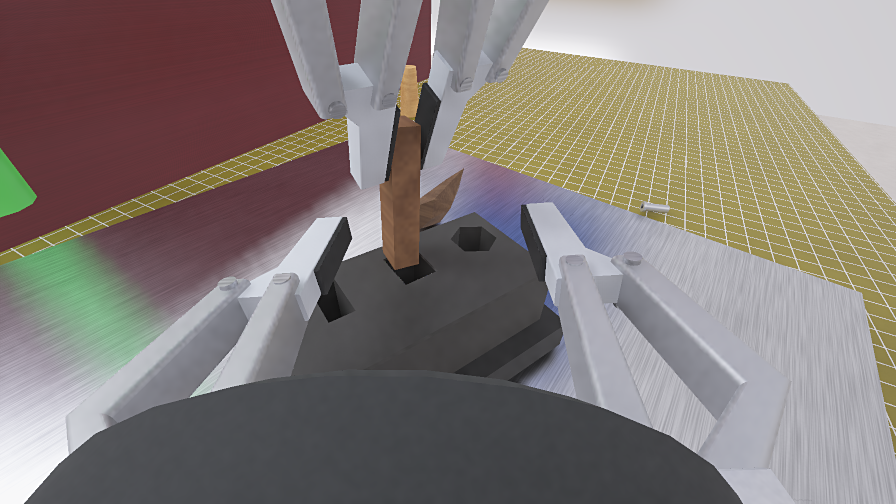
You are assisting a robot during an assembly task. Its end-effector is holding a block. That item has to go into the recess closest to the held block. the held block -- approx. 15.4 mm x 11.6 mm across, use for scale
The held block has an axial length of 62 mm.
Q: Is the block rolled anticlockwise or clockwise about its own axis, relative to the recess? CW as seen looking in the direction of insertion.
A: clockwise

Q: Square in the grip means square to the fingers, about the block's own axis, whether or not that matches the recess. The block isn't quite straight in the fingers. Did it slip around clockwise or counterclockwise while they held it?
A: It slipped around clockwise, 7 degrees.

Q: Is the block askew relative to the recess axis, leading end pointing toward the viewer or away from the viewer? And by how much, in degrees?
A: toward, 5°

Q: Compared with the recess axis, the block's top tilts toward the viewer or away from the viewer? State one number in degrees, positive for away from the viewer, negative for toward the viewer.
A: 5

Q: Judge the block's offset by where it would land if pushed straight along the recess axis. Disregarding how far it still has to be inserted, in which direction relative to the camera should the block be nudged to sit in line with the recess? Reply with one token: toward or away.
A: toward

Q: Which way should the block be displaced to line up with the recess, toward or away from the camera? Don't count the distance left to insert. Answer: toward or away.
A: toward

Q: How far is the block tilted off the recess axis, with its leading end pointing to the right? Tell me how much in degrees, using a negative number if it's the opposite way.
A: -2

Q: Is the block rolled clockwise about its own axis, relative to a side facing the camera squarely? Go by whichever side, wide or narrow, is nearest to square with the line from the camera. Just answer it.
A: no

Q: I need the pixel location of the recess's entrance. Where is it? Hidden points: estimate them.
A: (409, 265)

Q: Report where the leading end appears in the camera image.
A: (400, 258)

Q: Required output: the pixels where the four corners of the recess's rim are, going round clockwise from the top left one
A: (384, 259), (413, 248), (435, 270), (405, 283)

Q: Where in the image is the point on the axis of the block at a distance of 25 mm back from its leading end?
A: (399, 209)

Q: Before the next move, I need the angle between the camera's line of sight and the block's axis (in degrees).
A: 55°

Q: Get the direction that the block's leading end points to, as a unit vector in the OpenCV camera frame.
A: [-0.06, 0.83, 0.55]

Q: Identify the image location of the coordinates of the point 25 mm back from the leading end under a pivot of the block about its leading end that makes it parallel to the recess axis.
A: (397, 212)

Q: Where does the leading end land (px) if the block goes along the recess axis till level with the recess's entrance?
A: (400, 259)

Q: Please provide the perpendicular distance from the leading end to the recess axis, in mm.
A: 5.9 mm
